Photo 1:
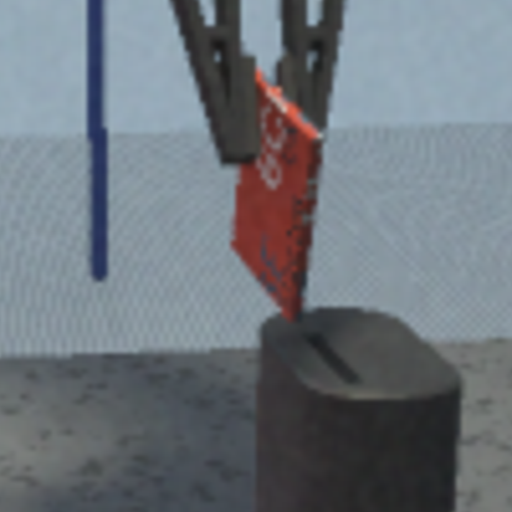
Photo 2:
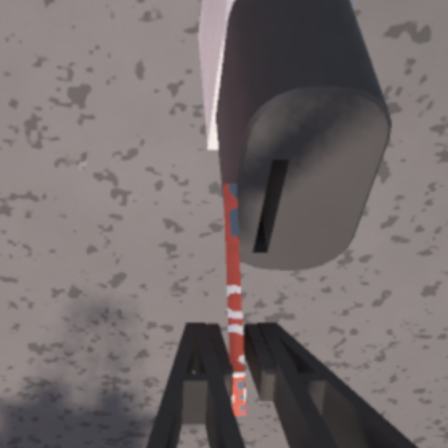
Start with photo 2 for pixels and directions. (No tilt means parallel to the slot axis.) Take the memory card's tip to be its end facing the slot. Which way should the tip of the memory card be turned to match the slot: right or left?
Left
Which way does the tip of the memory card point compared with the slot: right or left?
Right
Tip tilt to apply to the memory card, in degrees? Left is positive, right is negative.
+4°
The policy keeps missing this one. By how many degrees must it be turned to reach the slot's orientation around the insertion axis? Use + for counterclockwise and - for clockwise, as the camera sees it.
-10°
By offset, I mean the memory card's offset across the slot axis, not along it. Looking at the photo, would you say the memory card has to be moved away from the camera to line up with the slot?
Yes
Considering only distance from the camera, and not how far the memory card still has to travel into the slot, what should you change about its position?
Move it farther from the camera
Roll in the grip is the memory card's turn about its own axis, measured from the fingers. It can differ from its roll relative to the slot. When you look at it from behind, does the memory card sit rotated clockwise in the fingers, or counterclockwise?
counterclockwise
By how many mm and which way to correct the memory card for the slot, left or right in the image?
7 mm right
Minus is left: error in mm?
-7 mm
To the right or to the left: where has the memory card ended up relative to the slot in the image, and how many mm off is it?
To the left, 7 mm
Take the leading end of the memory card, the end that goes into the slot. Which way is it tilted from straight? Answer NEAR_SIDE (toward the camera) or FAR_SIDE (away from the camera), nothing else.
NEAR_SIDE
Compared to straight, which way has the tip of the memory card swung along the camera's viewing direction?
Toward the camera
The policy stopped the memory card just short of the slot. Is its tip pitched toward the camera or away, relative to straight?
Its tip is pitched toward the camera.
